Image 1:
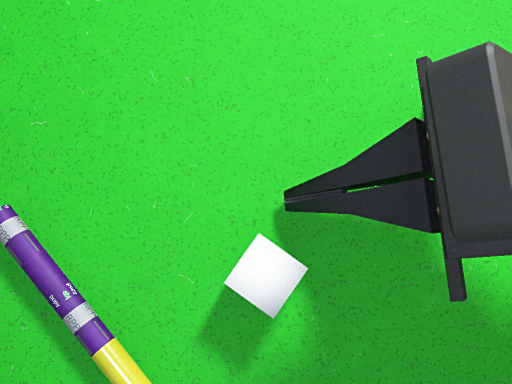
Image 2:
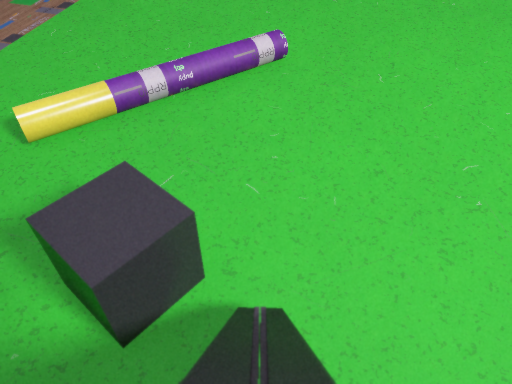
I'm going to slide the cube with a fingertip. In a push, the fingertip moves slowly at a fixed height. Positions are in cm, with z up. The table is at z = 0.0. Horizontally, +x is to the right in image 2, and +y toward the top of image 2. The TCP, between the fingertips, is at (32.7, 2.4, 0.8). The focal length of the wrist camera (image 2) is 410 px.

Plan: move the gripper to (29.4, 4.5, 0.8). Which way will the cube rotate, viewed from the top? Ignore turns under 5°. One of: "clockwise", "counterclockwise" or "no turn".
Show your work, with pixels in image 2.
The push goes from (259, 319) to (157, 257).
In image 2, it goes mostly left.
The center of mass is at (124, 251). Projected to the push's height, it's at (130, 267).
The push's line passes above the center of mass.
Pushing left, above the center of mass, turns it counterclockwise.
Answer: counterclockwise
